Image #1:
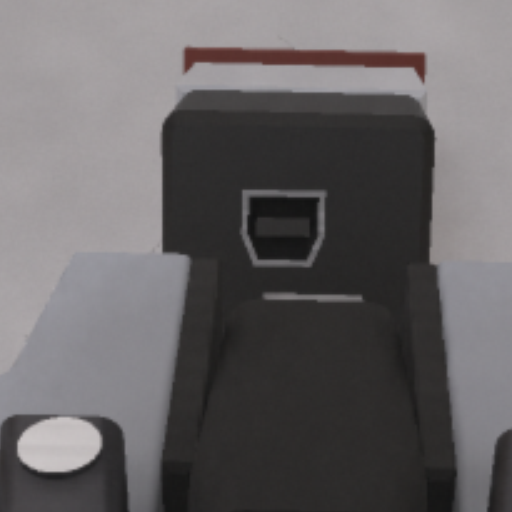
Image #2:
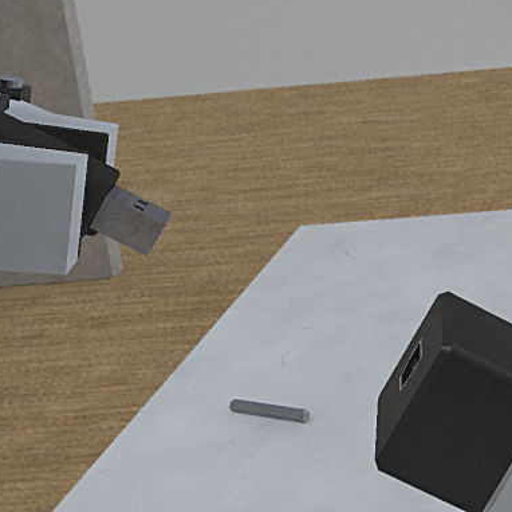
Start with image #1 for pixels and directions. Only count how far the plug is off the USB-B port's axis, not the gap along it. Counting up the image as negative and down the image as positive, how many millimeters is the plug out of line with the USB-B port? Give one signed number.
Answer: -2 mm
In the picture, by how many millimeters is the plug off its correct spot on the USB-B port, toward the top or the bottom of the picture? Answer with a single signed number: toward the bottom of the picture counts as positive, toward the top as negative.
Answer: -2 mm
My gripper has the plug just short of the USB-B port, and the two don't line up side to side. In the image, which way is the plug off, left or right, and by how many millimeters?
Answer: Right, 4 mm
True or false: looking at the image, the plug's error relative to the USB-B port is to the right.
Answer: True
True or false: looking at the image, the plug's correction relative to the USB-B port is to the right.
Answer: False
